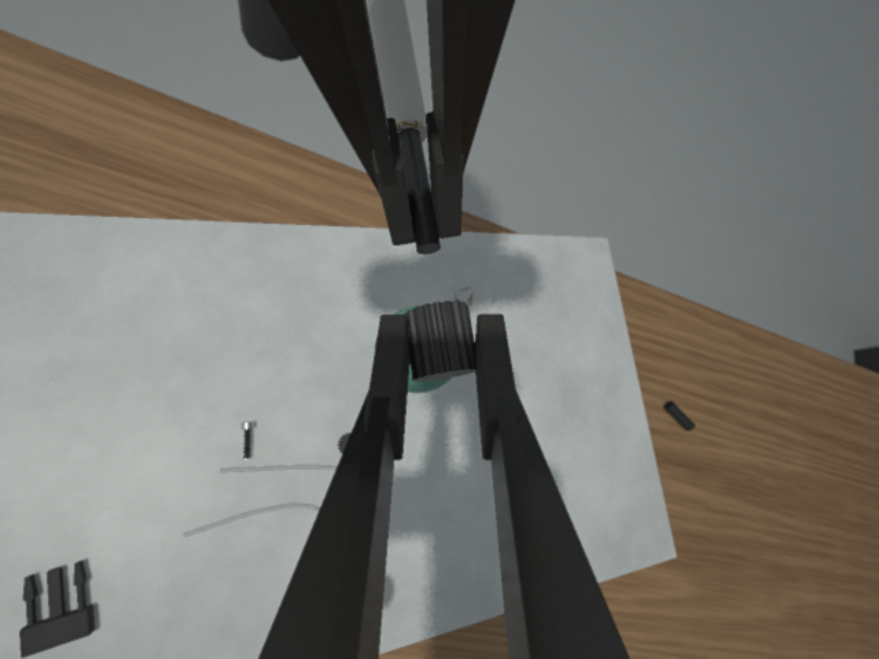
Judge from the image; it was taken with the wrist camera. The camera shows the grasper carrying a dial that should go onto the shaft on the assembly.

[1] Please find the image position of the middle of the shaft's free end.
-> [428, 249]
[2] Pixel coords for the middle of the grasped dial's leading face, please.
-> [435, 310]
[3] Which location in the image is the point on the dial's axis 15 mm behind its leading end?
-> [443, 359]
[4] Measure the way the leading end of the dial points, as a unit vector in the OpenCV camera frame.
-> [-0.16, -0.97, 0.20]
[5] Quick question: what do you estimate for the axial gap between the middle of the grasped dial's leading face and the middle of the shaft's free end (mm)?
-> 24.4 mm
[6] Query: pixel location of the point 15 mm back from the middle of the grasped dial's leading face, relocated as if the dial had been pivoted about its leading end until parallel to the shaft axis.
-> [444, 359]
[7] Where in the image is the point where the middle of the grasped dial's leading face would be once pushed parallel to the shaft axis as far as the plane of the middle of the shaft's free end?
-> [423, 237]
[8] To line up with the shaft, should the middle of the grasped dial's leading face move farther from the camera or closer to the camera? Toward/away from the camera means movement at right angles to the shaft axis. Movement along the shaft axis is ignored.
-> farther
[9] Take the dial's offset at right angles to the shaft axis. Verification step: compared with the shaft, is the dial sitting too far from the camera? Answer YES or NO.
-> NO
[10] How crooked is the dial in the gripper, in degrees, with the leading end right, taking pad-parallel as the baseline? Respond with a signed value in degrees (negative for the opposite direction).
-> -9
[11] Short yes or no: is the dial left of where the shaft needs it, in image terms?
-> Yes
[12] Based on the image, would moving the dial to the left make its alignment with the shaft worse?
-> Yes
